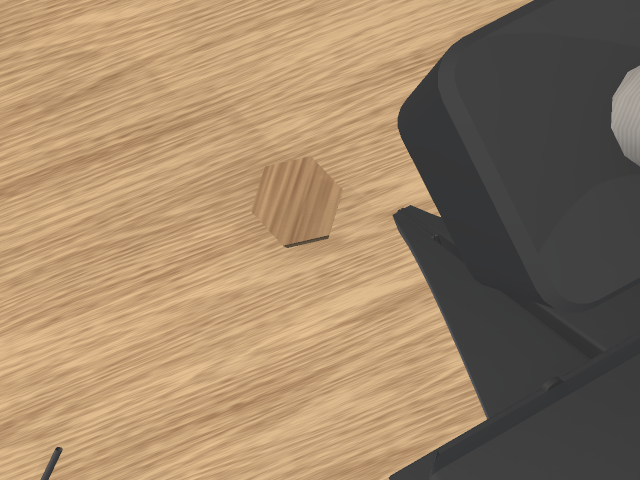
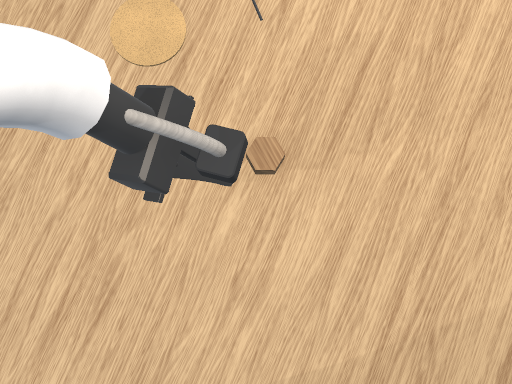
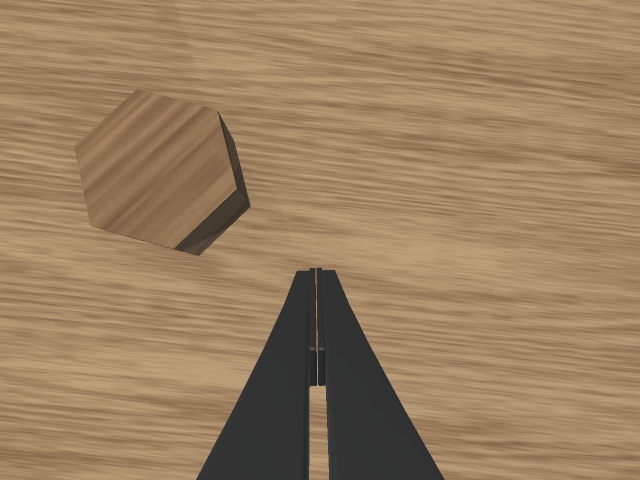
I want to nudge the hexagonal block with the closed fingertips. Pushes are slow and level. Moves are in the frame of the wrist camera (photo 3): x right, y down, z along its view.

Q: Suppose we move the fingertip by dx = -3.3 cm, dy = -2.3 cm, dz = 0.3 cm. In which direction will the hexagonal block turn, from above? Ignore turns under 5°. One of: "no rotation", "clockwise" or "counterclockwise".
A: no rotation

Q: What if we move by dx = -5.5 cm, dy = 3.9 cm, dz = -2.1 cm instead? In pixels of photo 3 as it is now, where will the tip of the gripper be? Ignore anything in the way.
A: (65, 471)

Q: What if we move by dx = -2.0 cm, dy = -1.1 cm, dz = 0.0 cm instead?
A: (241, 241)

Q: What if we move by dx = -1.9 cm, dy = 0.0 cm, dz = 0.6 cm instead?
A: (248, 281)

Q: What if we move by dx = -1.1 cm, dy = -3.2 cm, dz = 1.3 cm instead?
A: (278, 171)

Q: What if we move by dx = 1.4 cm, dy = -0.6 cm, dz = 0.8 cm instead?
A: (363, 260)
